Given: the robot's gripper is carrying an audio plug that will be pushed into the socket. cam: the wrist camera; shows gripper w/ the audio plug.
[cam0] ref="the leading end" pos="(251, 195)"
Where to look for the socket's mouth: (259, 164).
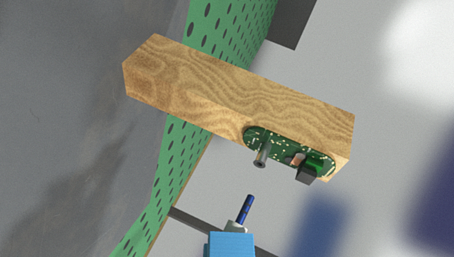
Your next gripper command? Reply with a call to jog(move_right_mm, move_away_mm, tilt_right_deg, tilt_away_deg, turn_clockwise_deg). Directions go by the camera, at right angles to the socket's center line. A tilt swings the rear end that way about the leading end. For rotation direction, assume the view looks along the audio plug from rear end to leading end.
jog(-2.0, 21.2, 4, -16, 0)
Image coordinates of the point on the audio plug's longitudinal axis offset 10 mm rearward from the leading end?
(241, 216)
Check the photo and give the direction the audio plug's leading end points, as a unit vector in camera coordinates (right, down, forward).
[0.45, -0.81, 0.37]
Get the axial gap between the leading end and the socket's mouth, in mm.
32
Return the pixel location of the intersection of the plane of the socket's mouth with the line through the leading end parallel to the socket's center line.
(270, 143)
